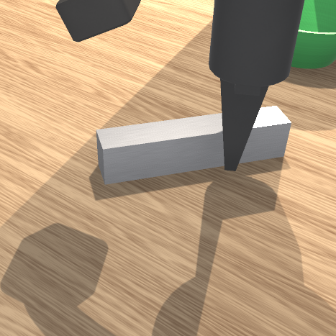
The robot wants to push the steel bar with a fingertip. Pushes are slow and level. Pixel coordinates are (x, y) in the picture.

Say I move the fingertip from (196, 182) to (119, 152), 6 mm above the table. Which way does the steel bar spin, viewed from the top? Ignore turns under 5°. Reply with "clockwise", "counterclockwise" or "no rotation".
clockwise
